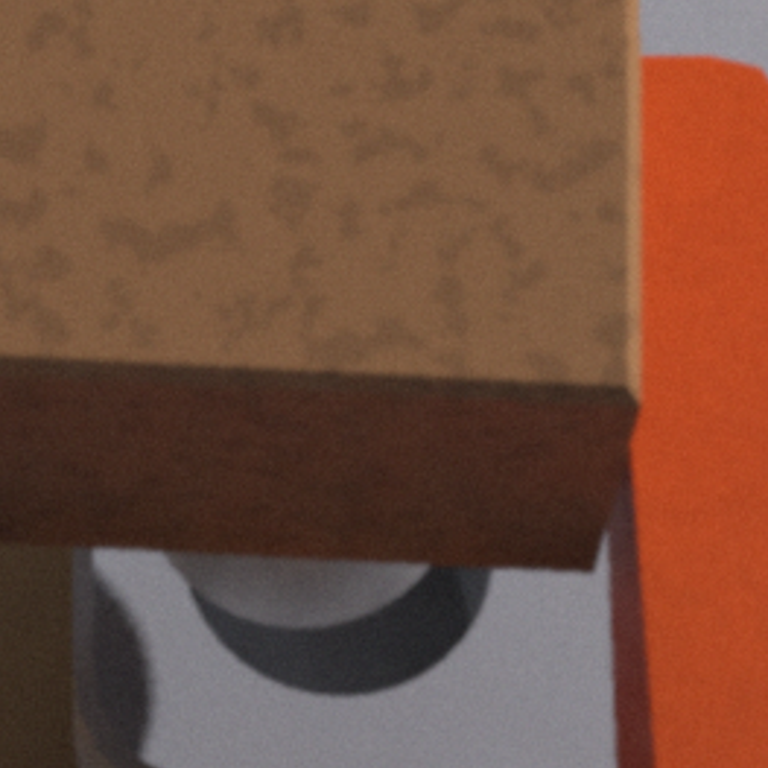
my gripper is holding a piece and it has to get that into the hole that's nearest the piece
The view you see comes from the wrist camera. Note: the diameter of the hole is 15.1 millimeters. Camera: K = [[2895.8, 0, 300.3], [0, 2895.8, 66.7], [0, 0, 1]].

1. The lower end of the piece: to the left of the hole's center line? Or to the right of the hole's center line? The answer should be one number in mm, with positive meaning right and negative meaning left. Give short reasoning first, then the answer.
Tip at (300, 471), hole at (338, 543)
Gap along the axis ≈ 8.3 mm
Pushed straight in, it lands at (290, 534)
Its miss has a component of 48.5 px left
Scale that way ≈ 20.75 px/mm
Offset = 48.5 / 20.75 = 2.3 mm
Answer: -2.3
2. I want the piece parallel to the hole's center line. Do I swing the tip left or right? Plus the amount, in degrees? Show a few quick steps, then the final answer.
Tip at (300, 471)
30 mm back along its center line: (302, 185)
If it were straight, that would be at (349, 174)
The difference has a component of 44.9 px left
At about 27.3 px/mm, that's 44.9 / 27.3 = 1.6 mm
Its tail end leans asin(1.6 / 30) = 3° that way, so its tip points right
Answer: left, 3°
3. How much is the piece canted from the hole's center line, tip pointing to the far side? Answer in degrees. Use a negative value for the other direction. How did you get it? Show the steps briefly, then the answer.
Tip at (300, 471)
30 mm back along its center line: (302, 185)
If it were straight, that would be at (349, 174)
The difference has a component of 18.7 px to the near side
At about 24.33 px/mm, that's 18.7 / 24.33 = 0.8 mm
Its tail end leans asin(0.8 / 30) = 2° that way, so its tip points to the far side
Answer: 2
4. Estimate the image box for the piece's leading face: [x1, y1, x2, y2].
[140, 323, 460, 627]
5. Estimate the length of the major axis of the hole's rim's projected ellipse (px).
313 px
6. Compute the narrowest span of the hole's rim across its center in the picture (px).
295 px
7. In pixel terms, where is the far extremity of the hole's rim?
(364, 400)
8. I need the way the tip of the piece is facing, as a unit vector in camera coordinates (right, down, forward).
[0.00, 0.47, 0.88]
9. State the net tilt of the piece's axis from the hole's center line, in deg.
3°
